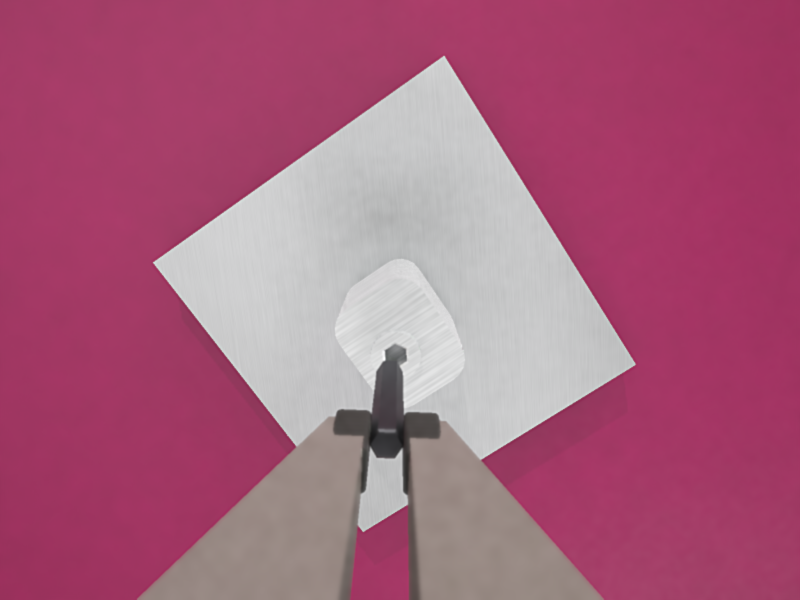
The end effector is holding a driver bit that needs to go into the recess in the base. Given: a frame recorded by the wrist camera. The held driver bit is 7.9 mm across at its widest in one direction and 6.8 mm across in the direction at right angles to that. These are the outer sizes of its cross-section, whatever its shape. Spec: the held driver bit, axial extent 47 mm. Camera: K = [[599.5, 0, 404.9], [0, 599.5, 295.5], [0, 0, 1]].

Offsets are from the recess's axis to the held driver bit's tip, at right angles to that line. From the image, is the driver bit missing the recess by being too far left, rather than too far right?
Yes

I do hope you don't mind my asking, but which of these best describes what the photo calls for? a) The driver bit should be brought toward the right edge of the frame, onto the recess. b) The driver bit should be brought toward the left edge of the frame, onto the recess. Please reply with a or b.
a

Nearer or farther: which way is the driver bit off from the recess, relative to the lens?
Nearer

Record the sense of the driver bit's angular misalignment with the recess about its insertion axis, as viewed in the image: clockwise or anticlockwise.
anticlockwise

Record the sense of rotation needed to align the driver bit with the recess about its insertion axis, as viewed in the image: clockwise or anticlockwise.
clockwise
